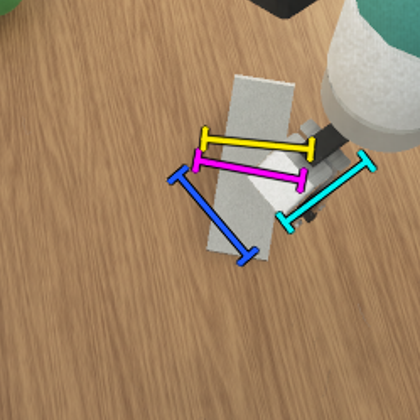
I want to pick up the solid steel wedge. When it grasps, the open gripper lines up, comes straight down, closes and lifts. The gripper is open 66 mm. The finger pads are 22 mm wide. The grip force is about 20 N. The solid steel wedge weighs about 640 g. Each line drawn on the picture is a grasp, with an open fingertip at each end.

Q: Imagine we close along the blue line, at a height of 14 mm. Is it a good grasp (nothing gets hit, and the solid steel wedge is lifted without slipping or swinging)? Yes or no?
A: No
